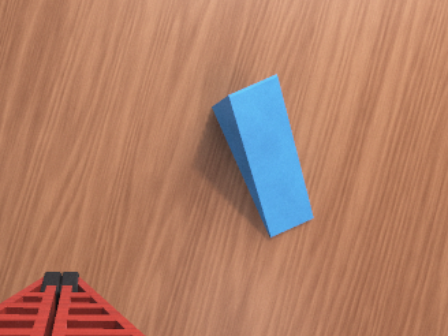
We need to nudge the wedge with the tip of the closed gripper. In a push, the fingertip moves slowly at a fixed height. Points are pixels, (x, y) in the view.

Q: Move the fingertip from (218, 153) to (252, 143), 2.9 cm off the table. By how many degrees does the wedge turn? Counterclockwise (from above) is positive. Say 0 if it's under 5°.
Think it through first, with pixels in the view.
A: In the view, it goes mostly right.
The center of mass is at (260, 141). Projected to the push's height, it's at (266, 139).
The push's line passes through the center of mass.
Pushing right, through the center of mass, slides it with almost no turn.
Answer: 0
